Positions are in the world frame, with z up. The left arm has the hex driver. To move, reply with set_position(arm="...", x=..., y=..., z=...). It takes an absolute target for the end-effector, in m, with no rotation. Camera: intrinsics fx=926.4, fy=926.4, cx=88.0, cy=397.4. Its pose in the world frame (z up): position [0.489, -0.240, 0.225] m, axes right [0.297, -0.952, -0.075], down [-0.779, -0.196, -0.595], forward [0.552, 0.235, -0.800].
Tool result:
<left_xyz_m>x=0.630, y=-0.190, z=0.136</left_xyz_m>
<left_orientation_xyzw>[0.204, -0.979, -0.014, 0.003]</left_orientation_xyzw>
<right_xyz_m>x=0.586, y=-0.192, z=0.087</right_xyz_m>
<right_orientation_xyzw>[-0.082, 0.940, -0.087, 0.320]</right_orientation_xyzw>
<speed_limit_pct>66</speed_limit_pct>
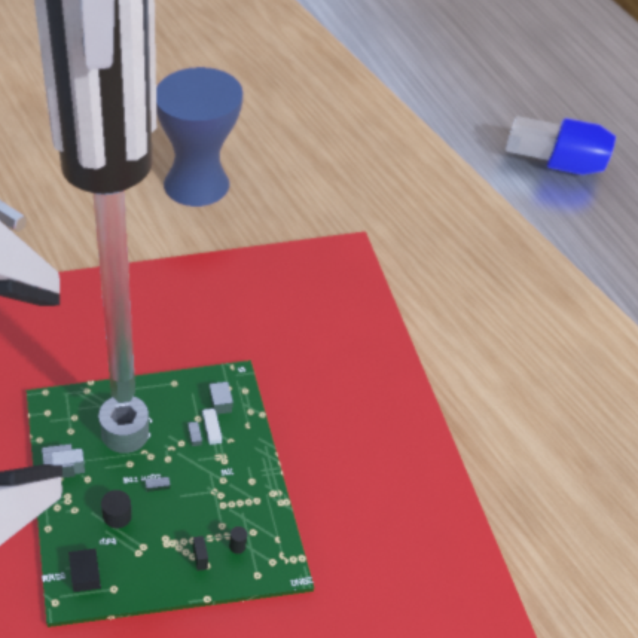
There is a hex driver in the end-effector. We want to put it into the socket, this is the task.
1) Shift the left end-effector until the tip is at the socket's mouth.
set_position(arm="left", x=0.630, y=-0.190, z=0.127)
